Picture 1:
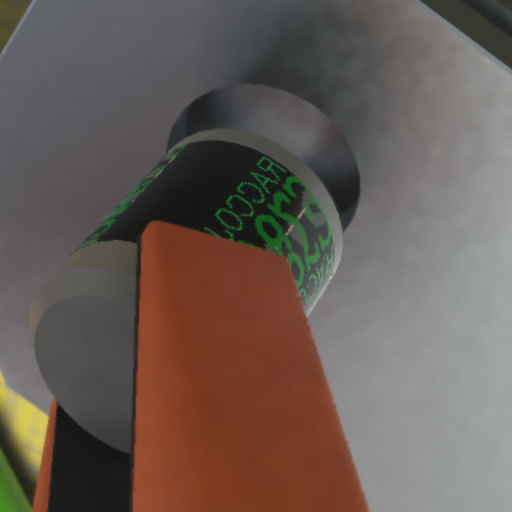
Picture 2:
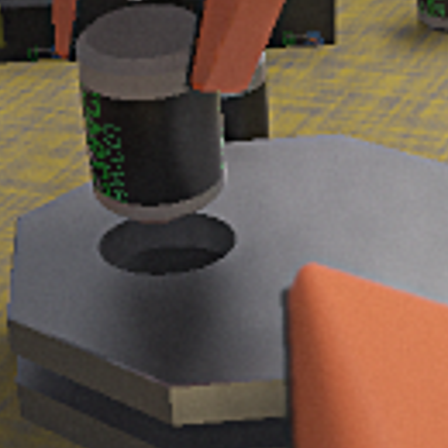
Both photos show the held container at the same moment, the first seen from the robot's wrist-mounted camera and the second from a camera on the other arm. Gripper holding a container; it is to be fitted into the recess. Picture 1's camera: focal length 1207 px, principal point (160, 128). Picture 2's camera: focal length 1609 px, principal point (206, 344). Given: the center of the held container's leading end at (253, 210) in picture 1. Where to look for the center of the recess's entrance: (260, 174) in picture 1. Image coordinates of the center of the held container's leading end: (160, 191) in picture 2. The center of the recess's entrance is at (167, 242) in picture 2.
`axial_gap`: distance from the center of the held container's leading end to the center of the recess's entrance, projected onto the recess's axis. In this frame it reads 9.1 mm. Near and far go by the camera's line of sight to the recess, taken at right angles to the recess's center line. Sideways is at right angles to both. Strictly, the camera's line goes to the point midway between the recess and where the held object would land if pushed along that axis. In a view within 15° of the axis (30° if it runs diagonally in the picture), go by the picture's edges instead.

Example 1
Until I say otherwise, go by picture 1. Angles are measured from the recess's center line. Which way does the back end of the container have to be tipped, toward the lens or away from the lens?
Toward the lens

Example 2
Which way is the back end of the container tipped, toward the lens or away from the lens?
Away from the lens

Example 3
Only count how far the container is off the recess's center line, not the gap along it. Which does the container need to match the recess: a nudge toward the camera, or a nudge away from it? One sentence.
It needs a nudge away from the camera.

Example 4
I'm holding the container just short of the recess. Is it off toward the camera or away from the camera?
It's off toward the camera.

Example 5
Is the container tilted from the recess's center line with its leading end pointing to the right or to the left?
right

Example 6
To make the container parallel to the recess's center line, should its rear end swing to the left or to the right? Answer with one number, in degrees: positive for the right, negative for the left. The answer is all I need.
6

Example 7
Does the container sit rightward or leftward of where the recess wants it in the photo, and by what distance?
Rightward, 1.3 mm

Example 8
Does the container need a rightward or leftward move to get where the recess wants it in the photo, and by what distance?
Leftward, 1.3 mm

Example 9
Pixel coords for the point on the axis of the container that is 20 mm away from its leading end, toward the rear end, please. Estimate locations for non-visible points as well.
(174, 309)

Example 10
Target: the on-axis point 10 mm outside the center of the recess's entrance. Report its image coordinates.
(236, 217)

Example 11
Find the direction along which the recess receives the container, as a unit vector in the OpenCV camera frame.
[0.35, -0.47, 0.81]

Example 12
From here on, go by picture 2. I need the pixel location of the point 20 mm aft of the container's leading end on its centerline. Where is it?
(150, 92)

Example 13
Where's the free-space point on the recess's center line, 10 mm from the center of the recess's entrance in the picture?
(162, 191)

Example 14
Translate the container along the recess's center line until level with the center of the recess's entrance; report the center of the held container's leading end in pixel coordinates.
(164, 237)

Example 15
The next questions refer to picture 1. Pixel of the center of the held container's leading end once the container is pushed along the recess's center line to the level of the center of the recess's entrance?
(274, 170)
